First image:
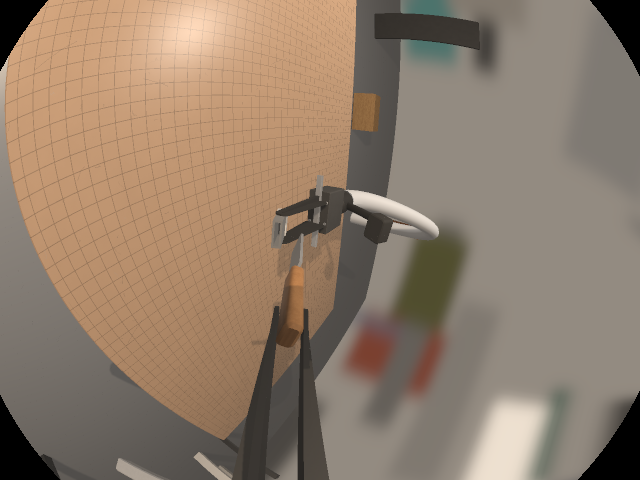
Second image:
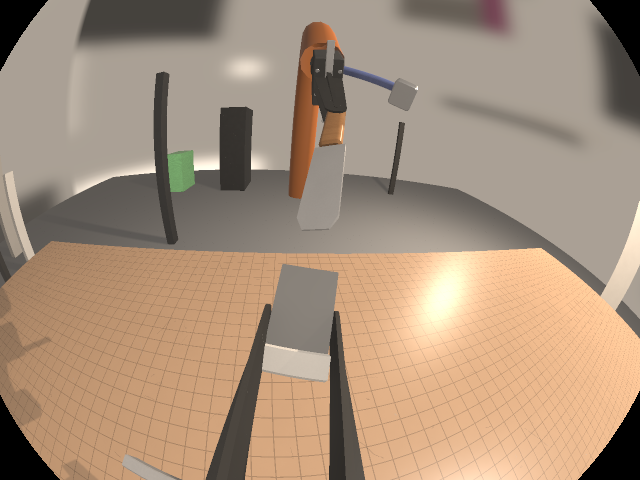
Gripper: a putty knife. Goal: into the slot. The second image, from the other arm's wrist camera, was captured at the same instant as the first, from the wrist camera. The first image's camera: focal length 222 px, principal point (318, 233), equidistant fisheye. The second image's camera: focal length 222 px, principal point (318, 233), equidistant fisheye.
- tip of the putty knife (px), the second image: (315, 229)
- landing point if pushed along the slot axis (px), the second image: (310, 253)
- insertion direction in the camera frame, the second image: [-0.14, 0.83, -0.53]
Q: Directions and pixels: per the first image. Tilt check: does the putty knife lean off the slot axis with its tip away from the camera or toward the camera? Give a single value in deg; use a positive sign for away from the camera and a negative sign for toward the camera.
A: 0
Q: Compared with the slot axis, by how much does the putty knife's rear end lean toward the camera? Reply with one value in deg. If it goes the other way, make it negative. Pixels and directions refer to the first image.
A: 0
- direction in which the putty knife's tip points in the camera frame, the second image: [-0.14, 0.83, -0.53]
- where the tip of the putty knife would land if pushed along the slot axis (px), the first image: (298, 237)
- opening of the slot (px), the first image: (276, 234)
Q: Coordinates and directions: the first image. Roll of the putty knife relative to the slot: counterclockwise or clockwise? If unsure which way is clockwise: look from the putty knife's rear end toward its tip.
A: clockwise
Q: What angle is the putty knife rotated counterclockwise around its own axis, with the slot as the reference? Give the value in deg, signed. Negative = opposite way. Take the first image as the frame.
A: -19
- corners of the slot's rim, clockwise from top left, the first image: (274, 222), (280, 223), (278, 246), (273, 245)
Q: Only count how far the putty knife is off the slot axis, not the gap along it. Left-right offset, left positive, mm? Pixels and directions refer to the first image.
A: -23.7 mm
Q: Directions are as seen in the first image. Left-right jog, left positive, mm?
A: 23.7 mm
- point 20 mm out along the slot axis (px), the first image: (274, 240)
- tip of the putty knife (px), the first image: (297, 241)
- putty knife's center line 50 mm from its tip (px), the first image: (295, 261)
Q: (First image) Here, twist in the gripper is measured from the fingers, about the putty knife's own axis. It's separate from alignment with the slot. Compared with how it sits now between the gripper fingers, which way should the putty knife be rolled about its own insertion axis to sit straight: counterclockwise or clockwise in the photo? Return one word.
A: counterclockwise
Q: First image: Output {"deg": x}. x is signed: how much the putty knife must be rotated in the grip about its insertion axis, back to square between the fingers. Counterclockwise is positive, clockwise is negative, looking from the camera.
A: {"deg": 19}
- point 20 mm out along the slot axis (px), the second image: (315, 242)
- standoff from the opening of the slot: 13.9 mm
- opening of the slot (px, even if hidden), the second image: (310, 271)
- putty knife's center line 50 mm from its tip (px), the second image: (326, 167)
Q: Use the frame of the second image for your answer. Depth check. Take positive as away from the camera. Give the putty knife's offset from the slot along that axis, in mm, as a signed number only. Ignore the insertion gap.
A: -23.9
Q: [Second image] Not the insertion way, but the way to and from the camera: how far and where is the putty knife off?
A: 23.9 mm too close to the camera
